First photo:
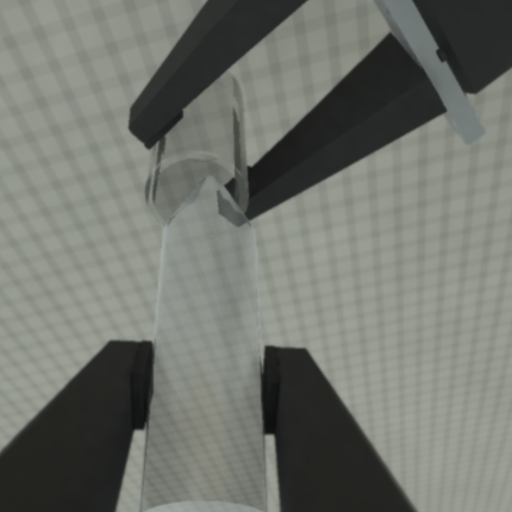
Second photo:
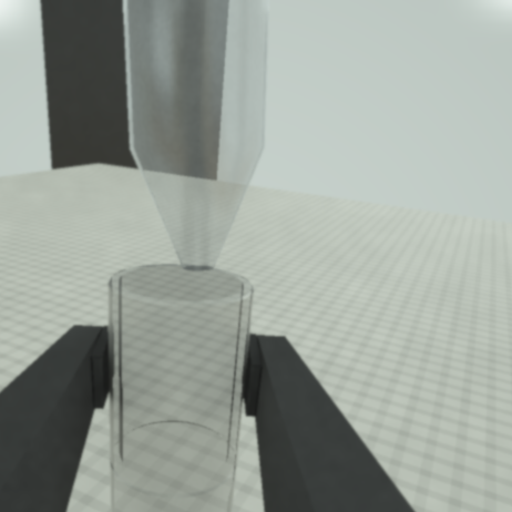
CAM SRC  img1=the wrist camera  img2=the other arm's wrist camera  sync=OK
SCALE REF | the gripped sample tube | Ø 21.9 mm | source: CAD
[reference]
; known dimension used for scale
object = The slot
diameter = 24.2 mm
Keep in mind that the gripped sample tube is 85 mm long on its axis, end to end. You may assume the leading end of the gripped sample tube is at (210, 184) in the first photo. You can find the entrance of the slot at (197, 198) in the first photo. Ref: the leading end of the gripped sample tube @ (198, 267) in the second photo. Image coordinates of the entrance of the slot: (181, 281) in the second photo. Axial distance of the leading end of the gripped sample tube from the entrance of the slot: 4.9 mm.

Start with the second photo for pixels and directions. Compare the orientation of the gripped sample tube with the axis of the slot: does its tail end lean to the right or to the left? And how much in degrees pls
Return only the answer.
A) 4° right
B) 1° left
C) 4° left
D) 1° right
C
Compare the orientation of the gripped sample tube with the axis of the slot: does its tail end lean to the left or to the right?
Left
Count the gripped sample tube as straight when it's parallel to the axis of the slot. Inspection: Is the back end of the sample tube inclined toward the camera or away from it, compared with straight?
The back end is inclined 4° away from the camera.
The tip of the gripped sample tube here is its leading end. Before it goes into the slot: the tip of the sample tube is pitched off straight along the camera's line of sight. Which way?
Toward the lens
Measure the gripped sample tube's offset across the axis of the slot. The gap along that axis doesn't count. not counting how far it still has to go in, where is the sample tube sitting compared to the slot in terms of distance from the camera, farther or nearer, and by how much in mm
nearer, 8.1 mm
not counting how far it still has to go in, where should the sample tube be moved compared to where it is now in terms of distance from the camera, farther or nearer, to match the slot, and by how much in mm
farther, 8.1 mm
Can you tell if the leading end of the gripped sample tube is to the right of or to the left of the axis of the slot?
Right
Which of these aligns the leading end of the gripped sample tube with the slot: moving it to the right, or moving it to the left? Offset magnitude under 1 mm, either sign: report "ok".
Left
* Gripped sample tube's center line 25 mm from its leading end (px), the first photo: (209, 256)
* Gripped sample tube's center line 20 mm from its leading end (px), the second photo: (197, 146)
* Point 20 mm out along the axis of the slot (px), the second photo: (186, 173)
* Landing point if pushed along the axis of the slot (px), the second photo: (197, 294)
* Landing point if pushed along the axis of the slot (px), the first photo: (210, 173)
